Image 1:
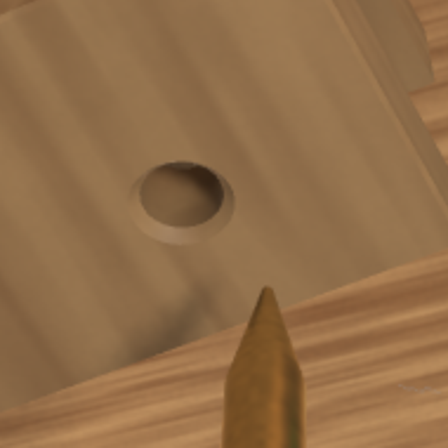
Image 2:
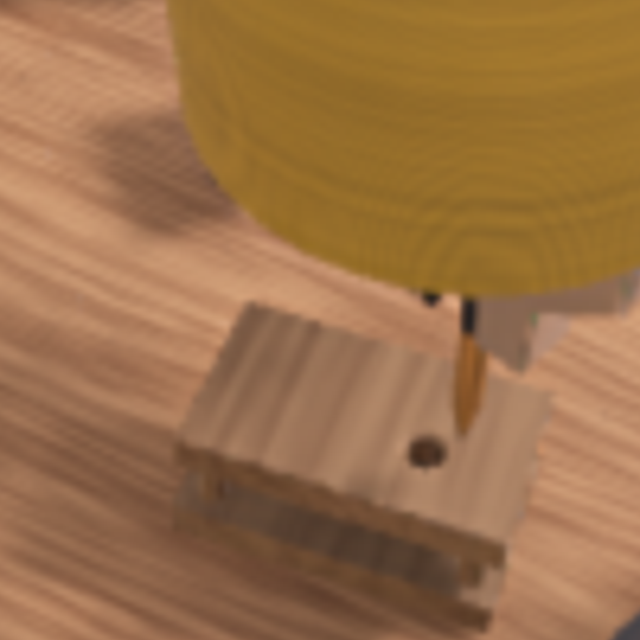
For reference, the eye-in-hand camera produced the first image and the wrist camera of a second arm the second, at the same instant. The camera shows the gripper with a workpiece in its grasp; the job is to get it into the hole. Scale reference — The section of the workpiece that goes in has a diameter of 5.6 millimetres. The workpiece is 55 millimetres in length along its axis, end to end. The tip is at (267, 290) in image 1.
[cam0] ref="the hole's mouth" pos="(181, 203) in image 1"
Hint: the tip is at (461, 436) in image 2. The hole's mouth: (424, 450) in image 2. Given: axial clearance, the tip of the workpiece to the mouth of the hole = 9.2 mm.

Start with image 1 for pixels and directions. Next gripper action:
Tilt the workpiece's rear end 3° right, pivoting on its tip. Move the workpiece 6.5 mm left and 0.6 mm to the far side. Then push it straight in.
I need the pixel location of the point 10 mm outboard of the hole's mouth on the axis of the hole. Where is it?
(179, 307)
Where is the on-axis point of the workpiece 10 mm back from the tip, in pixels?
(264, 407)
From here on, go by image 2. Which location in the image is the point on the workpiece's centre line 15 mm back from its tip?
(470, 374)
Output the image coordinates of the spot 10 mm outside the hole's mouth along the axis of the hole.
(431, 413)
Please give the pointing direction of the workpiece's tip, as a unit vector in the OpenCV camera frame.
[-0.06, 0.79, 0.61]
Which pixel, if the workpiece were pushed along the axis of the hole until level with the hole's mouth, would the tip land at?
(454, 470)
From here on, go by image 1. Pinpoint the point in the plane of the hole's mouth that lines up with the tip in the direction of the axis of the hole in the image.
(263, 196)
